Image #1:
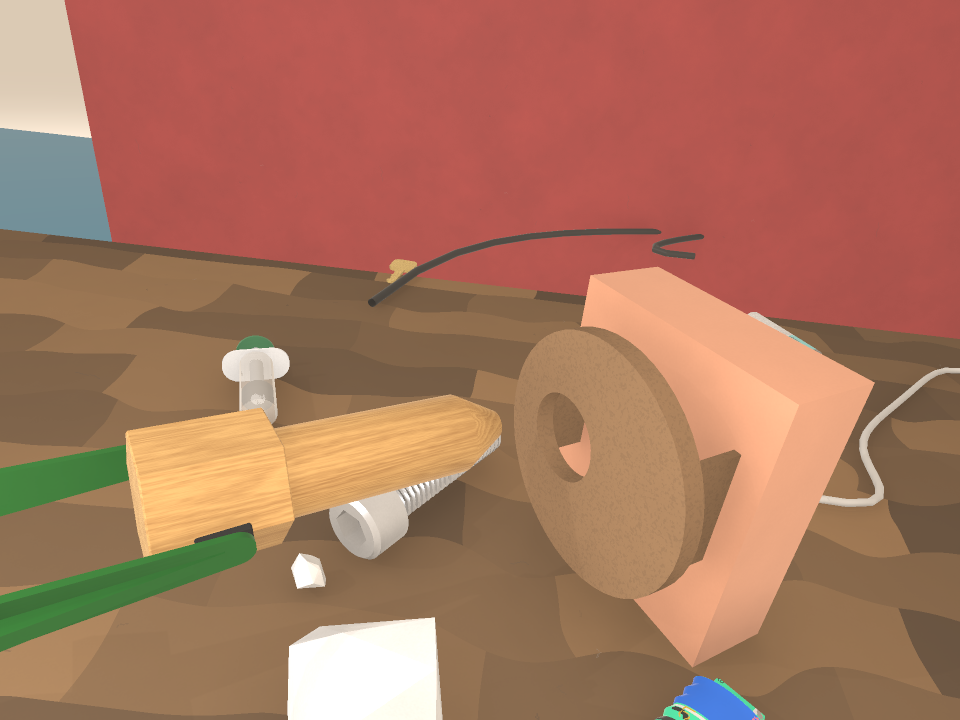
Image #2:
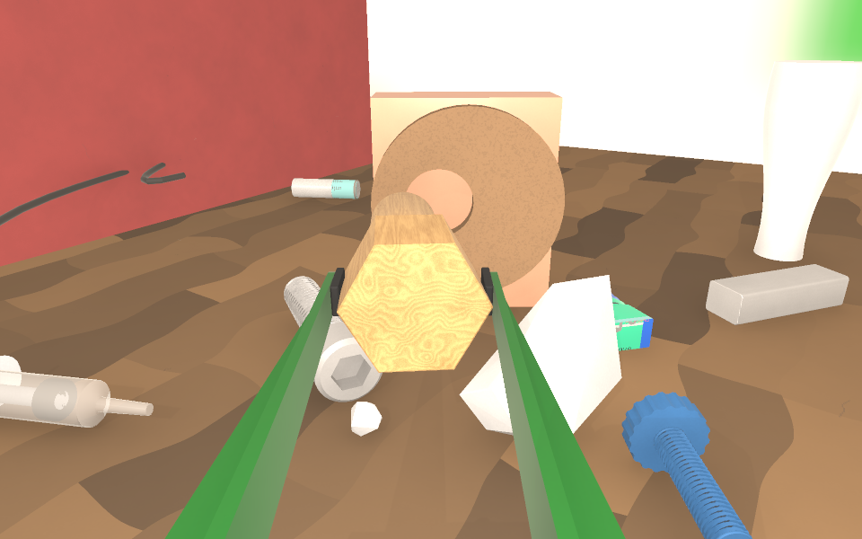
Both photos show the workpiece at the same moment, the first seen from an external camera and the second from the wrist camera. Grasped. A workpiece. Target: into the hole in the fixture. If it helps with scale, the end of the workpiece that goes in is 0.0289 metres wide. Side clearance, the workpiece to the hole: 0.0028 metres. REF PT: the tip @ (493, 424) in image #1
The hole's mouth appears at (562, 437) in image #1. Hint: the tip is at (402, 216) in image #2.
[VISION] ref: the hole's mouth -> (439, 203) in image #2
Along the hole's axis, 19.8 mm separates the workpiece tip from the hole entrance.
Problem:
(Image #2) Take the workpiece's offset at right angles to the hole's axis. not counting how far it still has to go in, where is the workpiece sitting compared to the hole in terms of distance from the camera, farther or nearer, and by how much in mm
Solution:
farther, 1.8 mm

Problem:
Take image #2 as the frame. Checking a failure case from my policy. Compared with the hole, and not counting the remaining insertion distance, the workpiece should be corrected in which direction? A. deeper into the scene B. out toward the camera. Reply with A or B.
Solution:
B

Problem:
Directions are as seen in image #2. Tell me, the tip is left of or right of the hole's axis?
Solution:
left

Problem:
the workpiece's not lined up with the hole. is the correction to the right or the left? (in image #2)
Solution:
to the right

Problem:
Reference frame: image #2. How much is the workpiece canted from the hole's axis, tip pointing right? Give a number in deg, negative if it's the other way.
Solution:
-4

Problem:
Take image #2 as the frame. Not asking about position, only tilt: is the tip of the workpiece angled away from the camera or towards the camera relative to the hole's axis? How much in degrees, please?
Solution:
4° away

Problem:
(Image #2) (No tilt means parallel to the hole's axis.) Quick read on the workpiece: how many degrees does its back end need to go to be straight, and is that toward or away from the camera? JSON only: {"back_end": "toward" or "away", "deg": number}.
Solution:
{"back_end": "away", "deg": 4}
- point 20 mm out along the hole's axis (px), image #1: (517, 449)
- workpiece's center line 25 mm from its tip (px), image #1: (437, 437)
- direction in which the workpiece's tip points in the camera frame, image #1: [0.83, -0.14, 0.54]
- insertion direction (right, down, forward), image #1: [0.88, -0.16, 0.45]
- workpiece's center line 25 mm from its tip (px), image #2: (403, 228)
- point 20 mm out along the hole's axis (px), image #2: (439, 214)
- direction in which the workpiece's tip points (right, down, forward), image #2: [-0.08, -0.30, 0.95]
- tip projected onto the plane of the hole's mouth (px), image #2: (404, 204)
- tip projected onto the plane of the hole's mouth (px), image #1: (536, 413)
